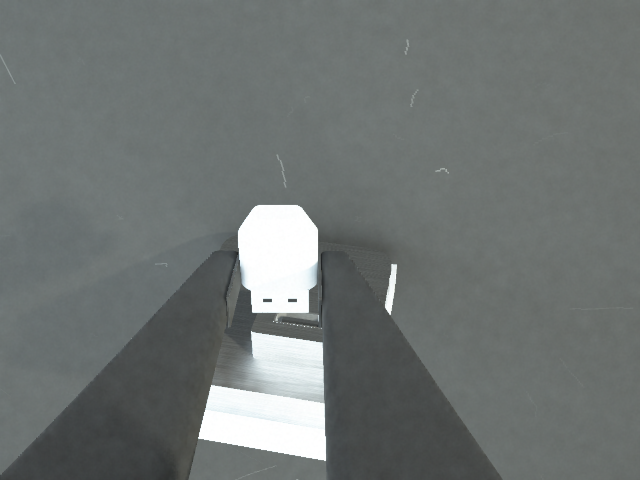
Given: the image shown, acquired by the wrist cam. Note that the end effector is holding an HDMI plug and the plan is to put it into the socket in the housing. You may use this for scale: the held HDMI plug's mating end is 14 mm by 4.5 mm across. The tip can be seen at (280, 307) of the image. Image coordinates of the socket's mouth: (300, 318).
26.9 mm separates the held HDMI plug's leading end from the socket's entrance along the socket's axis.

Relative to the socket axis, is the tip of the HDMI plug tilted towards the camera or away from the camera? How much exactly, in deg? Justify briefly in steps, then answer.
If it were straight, the HDMI plug would be seen about 48° from end-on
It's seen about 48° from end-on
Its rear end leans 48 - 48 = 0°
Answer: 0°
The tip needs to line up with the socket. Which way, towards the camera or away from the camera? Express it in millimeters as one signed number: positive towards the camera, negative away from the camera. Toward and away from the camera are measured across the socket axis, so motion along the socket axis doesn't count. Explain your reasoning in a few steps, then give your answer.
Tip at (280, 307), socket at (300, 318)
Gap along the axis ≈ 26.9 mm
Pushed straight in, it lands at (283, 379)
Its miss has a component of 60.0 px towards the camera
Scale that way ≈ 2.49 px/mm
Offset = 60.0 / 2.49 = 24.1 mm
Answer: -24.1
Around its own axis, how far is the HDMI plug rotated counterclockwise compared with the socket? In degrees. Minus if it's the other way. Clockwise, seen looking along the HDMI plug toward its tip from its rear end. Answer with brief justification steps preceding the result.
Across its tip, its midline runs from (253, 307) to (308, 307)
Matched to the socket, that would run from (253, 303) to (307, 310)
So it's rolled about 12° counterclockwise
Answer: 12
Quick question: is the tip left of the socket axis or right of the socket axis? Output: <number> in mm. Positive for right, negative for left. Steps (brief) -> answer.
Tip at (280, 307), socket at (300, 318)
Gap along the axis ≈ 26.9 mm
Pushed straight in, it lands at (283, 379)
Its miss has a component of 18.4 px left
Scale that way ≈ 3.43 px/mm
Offset = 18.4 / 3.43 = 5.4 mm
Answer: -5.4
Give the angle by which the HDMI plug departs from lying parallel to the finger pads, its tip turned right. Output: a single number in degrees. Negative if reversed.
0
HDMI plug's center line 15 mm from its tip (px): (279, 260)
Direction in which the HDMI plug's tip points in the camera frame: [-0.01, 0.80, 0.60]
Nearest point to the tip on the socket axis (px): (299, 248)
